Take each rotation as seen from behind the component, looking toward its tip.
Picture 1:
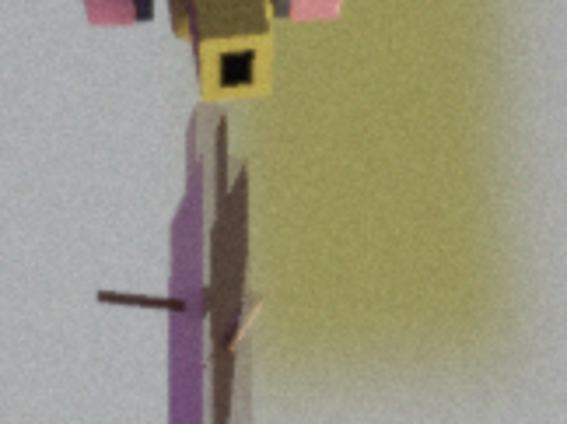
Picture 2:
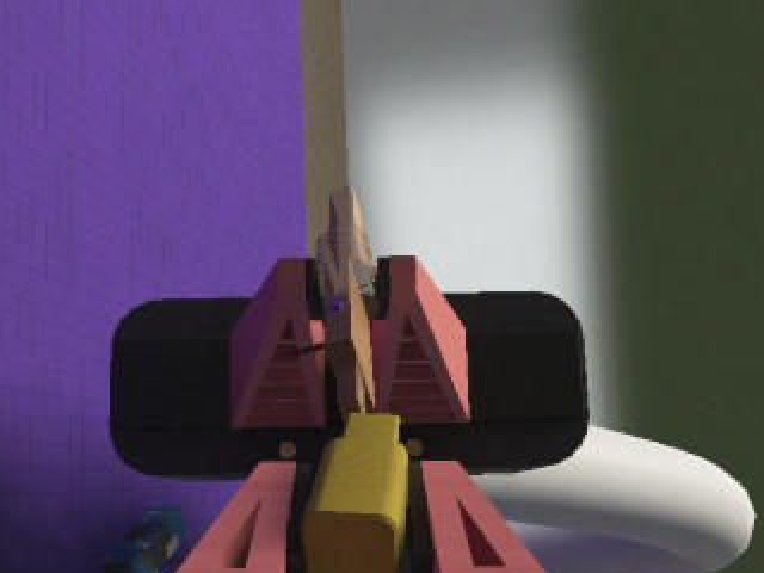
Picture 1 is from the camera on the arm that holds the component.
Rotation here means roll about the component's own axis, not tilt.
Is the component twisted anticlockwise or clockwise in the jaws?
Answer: Clockwise
